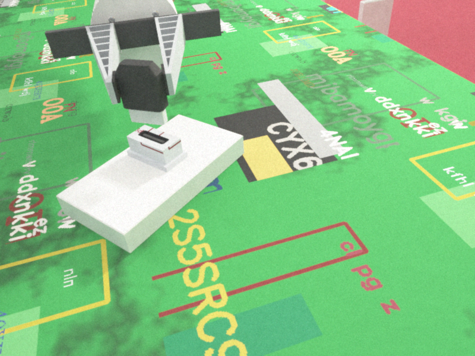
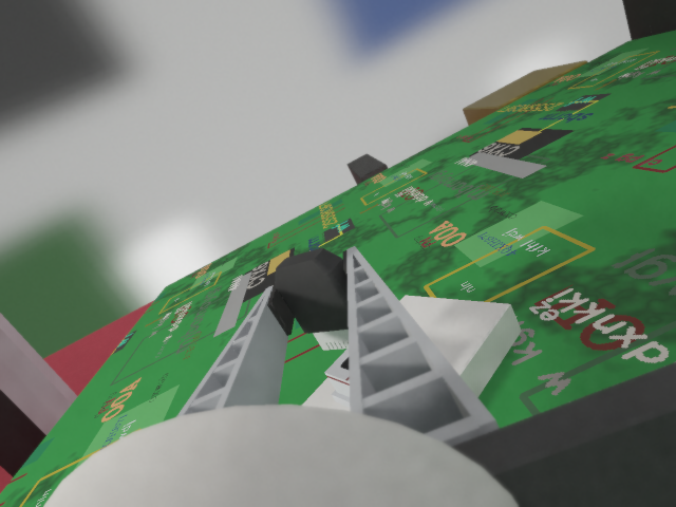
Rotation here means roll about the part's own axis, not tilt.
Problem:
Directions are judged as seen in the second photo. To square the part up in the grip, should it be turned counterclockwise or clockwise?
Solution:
Counterclockwise

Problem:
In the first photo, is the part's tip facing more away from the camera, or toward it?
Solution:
Away
